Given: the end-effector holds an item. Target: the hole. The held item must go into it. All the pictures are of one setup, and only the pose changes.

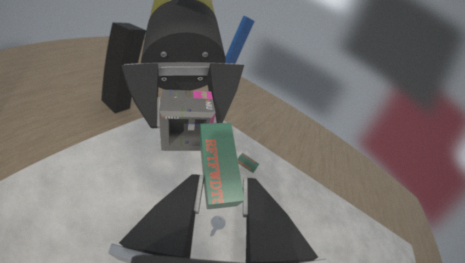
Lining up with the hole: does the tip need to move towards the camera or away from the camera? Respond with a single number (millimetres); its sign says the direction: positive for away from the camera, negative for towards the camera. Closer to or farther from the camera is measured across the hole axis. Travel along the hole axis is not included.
+2.3
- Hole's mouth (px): [186, 133]
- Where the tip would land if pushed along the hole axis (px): [213, 127]
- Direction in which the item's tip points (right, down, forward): [-0.15, -0.87, 0.48]

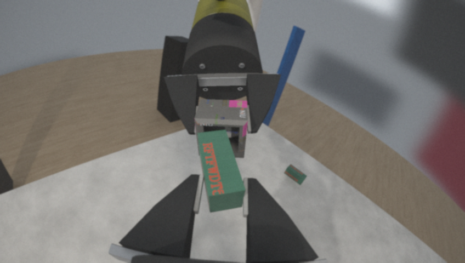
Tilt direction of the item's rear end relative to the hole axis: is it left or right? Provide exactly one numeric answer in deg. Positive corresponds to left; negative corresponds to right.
-16
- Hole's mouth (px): [221, 140]
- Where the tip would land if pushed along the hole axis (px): [212, 138]
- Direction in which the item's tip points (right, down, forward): [-0.23, -0.64, 0.74]

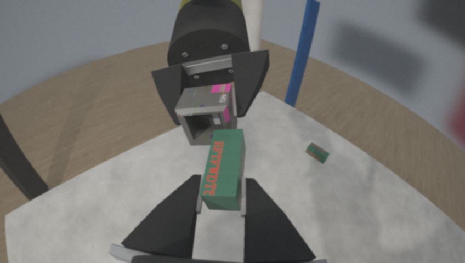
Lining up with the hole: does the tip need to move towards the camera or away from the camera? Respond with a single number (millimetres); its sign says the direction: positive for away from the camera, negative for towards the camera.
-3.8
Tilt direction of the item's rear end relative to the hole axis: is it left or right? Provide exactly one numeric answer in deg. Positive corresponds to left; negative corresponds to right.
+1
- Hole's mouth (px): [205, 128]
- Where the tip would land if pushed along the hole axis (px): [230, 136]
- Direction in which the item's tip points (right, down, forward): [0.10, -0.70, 0.71]

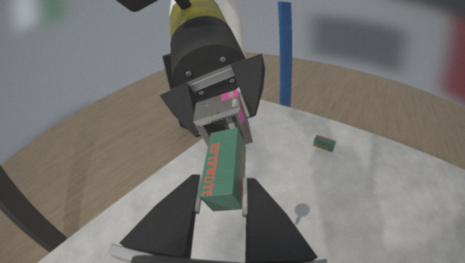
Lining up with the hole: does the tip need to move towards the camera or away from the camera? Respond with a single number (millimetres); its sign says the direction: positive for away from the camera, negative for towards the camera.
+3.0
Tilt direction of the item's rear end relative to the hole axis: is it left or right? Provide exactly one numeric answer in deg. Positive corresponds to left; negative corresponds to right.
+8
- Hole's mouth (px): [224, 132]
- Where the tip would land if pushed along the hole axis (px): [228, 129]
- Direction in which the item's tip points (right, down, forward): [0.07, -0.68, 0.73]

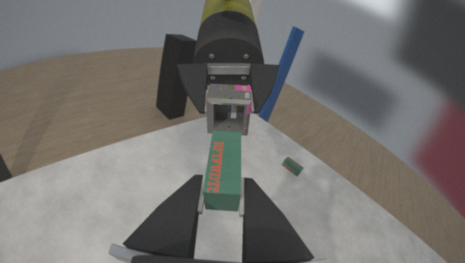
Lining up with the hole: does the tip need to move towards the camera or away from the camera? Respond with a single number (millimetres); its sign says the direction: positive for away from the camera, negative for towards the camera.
0.0
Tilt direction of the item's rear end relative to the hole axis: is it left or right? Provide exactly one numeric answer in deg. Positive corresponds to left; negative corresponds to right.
0
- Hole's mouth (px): [228, 117]
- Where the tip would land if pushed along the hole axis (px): [228, 117]
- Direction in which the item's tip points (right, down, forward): [0.03, -0.63, 0.77]

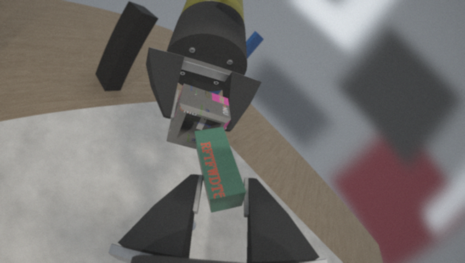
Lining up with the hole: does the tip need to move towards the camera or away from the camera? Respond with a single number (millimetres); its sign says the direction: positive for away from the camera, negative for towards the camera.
-3.1
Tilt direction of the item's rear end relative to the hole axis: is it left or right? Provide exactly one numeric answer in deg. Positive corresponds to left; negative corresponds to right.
-11
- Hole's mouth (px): [198, 131]
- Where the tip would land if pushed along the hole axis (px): [209, 134]
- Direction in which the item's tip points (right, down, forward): [-0.27, -0.70, 0.66]

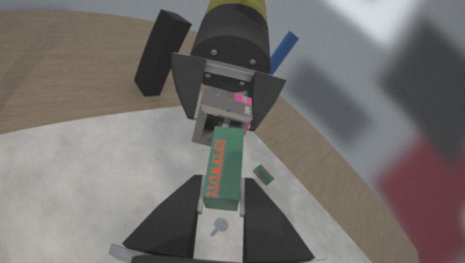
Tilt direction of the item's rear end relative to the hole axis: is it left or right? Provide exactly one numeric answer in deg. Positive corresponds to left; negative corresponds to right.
+1
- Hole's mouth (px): [220, 131]
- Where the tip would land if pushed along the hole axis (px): [229, 132]
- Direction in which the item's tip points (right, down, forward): [0.08, -0.75, 0.66]

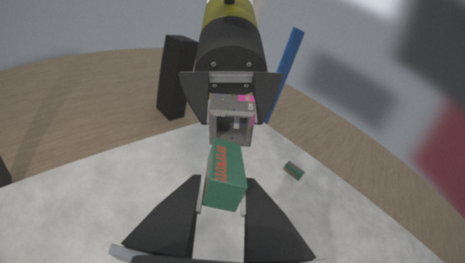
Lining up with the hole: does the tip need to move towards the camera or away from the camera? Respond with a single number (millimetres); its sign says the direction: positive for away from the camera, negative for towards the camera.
-4.2
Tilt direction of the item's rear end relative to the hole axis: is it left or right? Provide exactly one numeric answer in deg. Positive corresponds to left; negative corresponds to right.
-3
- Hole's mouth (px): [231, 129]
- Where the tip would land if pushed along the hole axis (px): [225, 133]
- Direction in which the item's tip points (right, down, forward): [-0.04, -0.39, 0.92]
